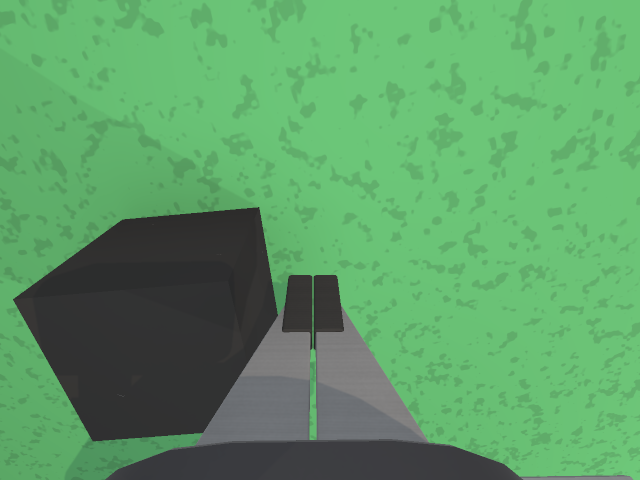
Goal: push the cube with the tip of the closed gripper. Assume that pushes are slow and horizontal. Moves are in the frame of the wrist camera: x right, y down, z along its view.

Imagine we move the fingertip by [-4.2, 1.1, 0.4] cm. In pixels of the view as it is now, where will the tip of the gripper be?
[201, 310]

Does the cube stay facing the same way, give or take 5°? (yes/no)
yes
